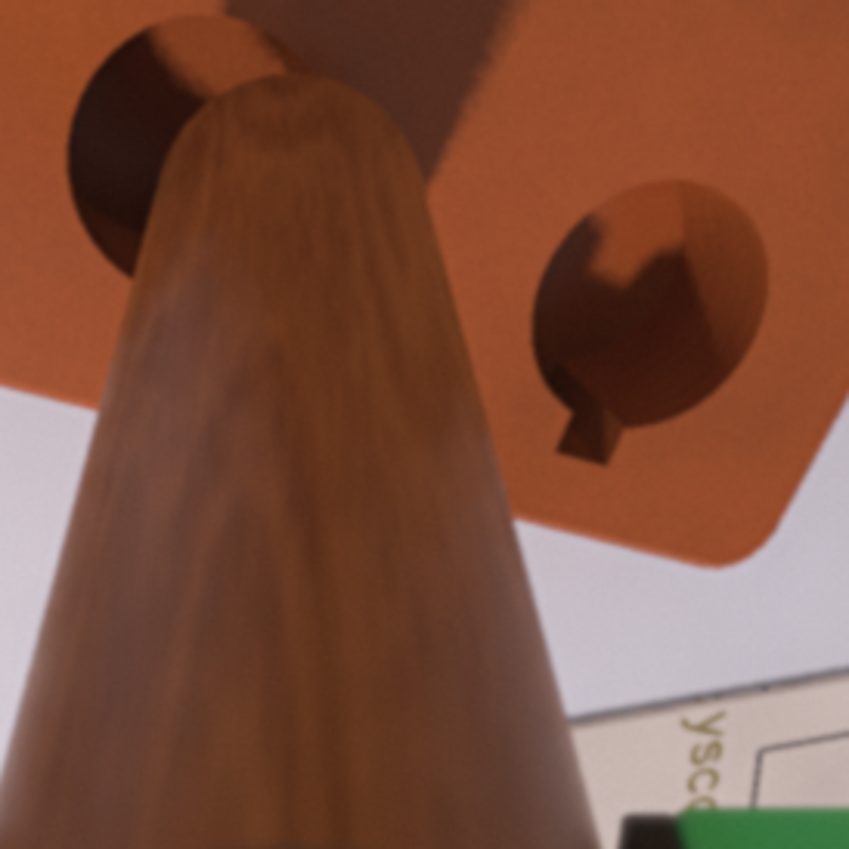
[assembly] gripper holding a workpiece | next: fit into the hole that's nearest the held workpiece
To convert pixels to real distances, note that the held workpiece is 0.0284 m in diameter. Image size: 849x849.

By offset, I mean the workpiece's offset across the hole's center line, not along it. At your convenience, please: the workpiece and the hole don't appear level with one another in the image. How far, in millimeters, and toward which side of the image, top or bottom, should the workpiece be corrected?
Toward the top, 4 mm
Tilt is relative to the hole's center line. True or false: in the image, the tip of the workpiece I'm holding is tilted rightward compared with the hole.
True
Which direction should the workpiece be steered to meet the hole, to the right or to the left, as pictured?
It should be steered to the left.
